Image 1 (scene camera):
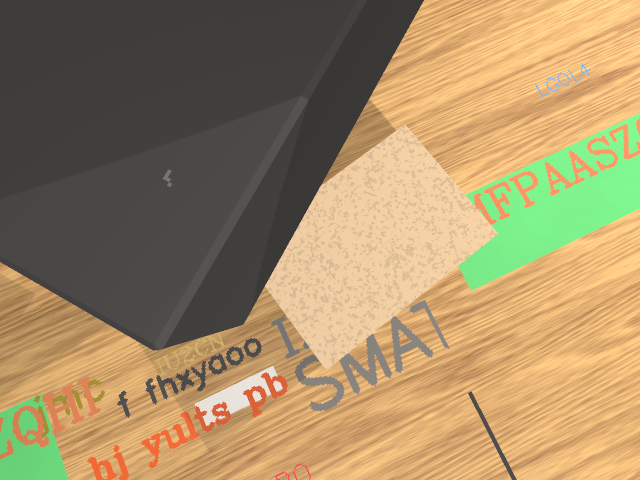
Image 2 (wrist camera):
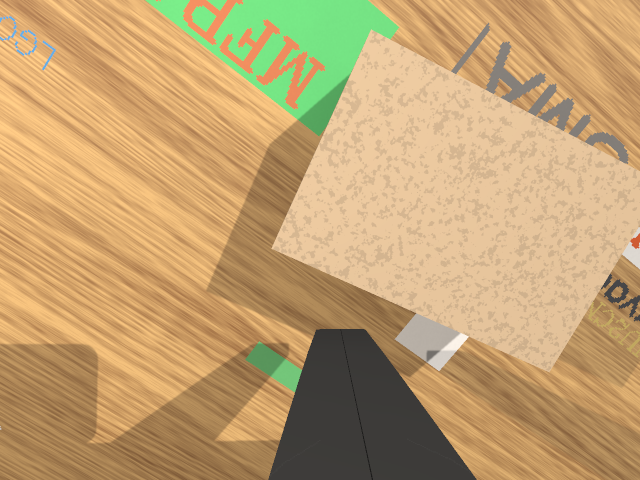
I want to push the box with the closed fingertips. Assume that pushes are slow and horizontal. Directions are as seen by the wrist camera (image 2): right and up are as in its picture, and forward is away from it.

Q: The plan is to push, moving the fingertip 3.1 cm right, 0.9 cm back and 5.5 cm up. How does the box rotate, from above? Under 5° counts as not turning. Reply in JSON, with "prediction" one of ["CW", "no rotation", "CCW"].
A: {"prediction": "CW"}

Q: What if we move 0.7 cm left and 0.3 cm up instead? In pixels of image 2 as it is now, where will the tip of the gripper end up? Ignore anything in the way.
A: [316, 324]

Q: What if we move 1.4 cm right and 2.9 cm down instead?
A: [384, 431]

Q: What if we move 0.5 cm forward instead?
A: [339, 330]

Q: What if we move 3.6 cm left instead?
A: [222, 334]

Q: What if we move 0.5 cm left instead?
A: [323, 334]

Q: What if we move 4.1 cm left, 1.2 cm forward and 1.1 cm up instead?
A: [216, 293]

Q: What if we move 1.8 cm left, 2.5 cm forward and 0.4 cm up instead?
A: [288, 307]
